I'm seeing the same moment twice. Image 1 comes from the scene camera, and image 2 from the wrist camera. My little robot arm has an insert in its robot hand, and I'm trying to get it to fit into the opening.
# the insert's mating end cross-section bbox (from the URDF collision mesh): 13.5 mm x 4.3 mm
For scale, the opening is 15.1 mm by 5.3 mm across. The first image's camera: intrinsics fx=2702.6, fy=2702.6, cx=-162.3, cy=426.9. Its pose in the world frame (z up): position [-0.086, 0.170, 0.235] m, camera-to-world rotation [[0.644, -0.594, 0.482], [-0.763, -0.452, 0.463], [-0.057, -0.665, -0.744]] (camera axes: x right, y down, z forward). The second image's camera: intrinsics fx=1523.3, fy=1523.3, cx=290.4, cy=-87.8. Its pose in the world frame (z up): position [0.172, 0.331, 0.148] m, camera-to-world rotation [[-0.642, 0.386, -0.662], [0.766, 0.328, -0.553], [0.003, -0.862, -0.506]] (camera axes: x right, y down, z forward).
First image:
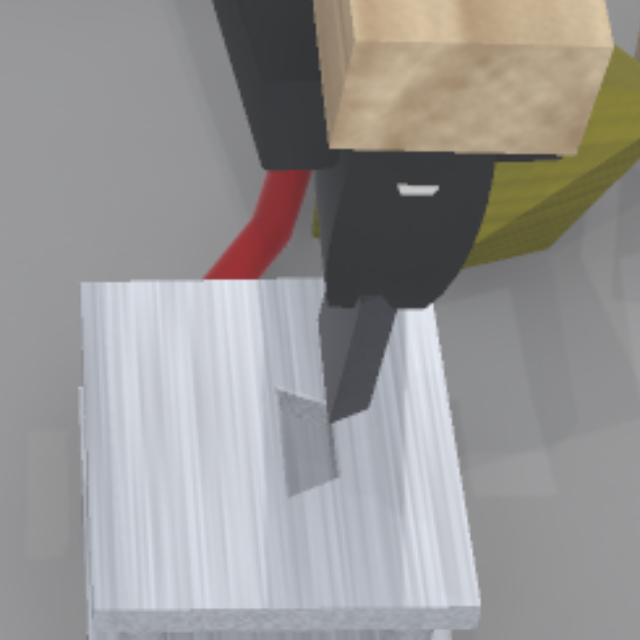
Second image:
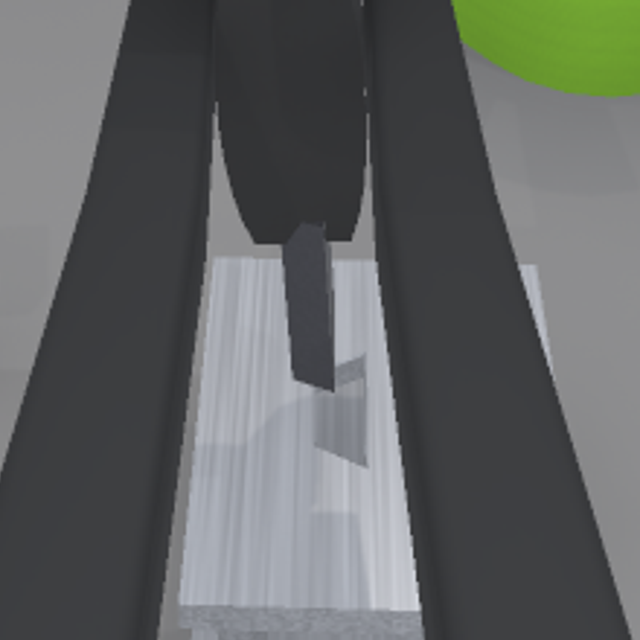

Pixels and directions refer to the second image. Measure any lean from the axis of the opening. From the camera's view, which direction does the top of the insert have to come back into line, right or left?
Right
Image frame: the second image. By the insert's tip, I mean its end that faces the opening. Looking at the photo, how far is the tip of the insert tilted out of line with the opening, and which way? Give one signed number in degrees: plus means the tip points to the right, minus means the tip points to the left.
4°
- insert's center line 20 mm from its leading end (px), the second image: [302, 187]
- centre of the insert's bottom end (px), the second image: [314, 349]
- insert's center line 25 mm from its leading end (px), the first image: [386, 216]
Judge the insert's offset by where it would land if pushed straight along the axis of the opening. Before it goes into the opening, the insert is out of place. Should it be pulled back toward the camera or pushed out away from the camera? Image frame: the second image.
Pushed out
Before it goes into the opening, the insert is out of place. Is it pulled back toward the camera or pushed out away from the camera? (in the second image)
Pulled back
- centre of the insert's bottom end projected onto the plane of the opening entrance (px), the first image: [335, 434]
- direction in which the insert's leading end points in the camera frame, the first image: [-0.01, 0.59, 0.81]
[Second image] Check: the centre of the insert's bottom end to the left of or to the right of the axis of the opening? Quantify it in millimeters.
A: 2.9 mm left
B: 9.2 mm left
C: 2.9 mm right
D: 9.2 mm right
A
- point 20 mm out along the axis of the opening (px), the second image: [344, 267]
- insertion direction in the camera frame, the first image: [0.06, 0.67, 0.74]
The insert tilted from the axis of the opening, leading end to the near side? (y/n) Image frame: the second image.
yes
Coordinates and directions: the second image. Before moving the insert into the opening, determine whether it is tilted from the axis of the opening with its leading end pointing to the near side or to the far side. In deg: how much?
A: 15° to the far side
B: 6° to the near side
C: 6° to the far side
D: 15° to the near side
B
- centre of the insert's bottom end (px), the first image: [343, 374]
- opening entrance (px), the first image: [308, 440]
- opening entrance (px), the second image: [340, 407]
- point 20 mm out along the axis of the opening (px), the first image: [323, 306]
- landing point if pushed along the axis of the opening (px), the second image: [313, 412]
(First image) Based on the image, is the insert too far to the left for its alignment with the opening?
No
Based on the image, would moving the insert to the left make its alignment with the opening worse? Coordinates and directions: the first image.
No
